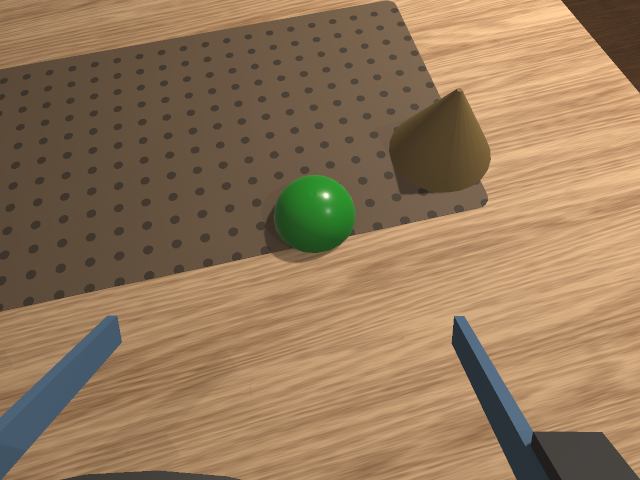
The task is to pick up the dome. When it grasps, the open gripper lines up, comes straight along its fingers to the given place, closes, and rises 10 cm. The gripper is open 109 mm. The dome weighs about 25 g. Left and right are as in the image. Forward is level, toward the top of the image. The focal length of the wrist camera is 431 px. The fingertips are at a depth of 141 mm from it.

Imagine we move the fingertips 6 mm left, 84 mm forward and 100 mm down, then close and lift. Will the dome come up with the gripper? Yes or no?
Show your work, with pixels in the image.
Open fingertips: (210, 239) and (384, 238)
Their height above the table: 11 mm
Way in: clear.
The fingers overlap it by 3 mm from their tips.
They only catch its edge, so the first finger pushes it aside.
Answer: No

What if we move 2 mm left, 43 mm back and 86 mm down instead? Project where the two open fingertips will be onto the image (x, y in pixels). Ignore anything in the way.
(180, 468) and (415, 471)

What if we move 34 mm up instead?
(62, 292) and (484, 291)

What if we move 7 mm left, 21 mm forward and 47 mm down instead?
(162, 310) and (404, 310)

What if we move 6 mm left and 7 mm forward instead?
(108, 307) and (431, 307)
